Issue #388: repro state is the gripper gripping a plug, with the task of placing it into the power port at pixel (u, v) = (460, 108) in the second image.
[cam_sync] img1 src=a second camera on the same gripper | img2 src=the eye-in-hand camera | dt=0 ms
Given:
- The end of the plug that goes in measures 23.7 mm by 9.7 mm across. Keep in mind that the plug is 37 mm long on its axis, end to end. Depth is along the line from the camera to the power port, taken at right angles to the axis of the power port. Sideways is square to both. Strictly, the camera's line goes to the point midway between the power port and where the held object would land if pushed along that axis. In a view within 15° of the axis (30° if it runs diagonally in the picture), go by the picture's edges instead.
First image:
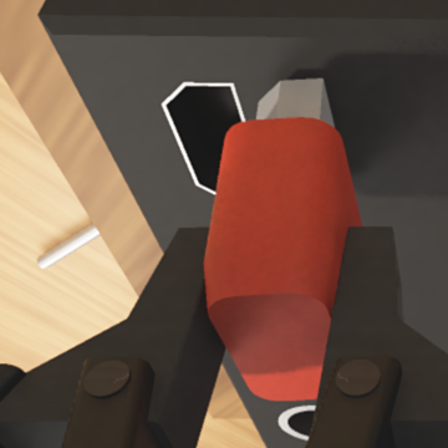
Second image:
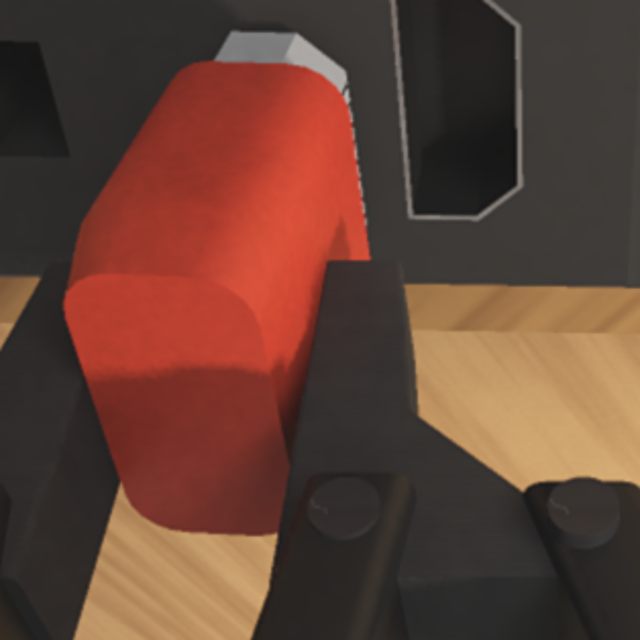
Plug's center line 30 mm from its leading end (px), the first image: (290, 306)
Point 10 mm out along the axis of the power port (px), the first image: (203, 195)

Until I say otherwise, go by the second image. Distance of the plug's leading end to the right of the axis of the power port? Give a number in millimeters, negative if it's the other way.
-13

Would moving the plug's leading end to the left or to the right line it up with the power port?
Right
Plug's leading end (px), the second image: (305, 147)
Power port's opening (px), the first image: (216, 146)
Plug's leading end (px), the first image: (305, 140)
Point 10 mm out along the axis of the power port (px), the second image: (452, 167)

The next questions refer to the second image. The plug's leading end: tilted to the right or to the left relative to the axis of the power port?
Right

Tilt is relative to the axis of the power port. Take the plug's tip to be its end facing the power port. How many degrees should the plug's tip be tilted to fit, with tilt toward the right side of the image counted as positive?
-4°

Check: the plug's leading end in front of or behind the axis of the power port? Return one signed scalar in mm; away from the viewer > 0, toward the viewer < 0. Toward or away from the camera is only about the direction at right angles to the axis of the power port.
7

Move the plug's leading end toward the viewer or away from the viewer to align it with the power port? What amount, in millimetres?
Toward, 7 mm
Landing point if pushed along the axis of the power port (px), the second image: (308, 136)
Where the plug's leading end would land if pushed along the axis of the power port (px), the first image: (307, 131)
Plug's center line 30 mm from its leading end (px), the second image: (214, 355)
